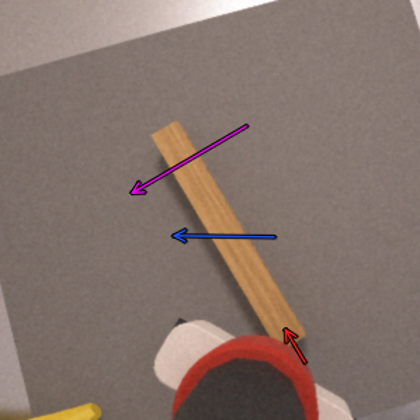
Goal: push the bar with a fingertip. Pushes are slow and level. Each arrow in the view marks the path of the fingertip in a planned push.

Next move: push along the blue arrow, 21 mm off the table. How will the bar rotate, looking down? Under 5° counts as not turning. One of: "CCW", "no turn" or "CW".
CW
